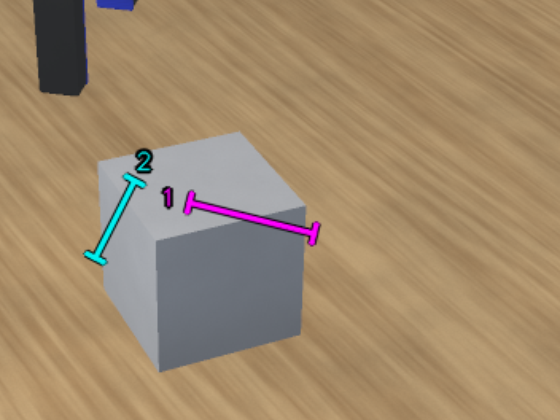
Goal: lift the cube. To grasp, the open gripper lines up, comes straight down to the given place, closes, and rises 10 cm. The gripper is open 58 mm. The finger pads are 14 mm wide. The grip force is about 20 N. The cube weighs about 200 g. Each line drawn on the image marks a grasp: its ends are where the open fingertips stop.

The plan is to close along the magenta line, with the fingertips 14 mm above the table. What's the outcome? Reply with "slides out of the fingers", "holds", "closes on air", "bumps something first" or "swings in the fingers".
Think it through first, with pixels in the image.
Open fingertips: [189, 202] and [314, 233]
Way in: clear.
Between the pads: nothing. They close 3 mm to the side of it.
Answer: closes on air
